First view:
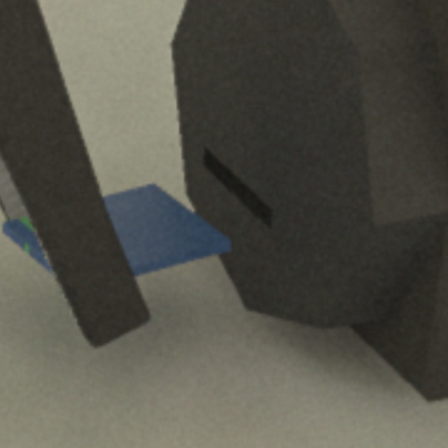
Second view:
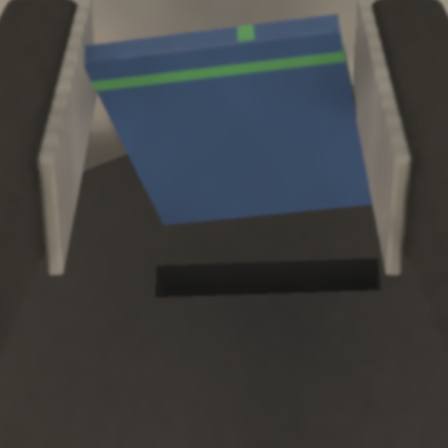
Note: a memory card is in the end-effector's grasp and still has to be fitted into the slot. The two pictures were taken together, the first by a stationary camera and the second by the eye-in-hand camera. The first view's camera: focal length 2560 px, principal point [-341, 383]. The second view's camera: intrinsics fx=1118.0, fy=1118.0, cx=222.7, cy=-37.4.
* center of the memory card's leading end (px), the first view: [192, 215]
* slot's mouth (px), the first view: [236, 187]
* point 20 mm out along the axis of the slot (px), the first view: [134, 205]
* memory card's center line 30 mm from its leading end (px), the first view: [47, 254]
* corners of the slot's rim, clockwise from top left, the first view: [204, 145], [272, 210], [270, 230], [202, 165]
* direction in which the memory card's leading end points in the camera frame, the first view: [0.91, -0.25, 0.32]
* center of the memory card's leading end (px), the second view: [268, 207]
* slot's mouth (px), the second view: [267, 277]
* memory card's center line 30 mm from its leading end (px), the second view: [212, 50]
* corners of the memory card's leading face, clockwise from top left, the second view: [164, 209], [373, 188], [375, 205], [164, 225]
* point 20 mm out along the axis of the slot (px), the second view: [257, 191]
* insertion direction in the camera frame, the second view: [0.08, 0.65, 0.75]
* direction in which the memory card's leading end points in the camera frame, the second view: [0.20, 0.65, 0.74]
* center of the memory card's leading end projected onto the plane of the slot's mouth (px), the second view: [271, 240]
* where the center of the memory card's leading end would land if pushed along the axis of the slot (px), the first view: [232, 208]
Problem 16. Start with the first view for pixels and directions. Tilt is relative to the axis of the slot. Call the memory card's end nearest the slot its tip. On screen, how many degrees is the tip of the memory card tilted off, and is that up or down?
4°, up
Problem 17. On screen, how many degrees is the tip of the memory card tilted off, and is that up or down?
4°, up
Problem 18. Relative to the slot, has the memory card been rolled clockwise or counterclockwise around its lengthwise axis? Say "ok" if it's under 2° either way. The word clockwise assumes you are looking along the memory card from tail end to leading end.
ok
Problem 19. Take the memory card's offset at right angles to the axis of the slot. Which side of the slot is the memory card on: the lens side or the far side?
the far side
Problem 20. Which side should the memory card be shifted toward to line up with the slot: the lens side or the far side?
the lens side
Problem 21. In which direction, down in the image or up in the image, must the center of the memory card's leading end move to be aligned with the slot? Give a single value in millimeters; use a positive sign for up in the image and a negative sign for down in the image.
+3.7
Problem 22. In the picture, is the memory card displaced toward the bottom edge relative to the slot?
Yes
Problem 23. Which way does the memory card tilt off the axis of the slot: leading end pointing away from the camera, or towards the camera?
away
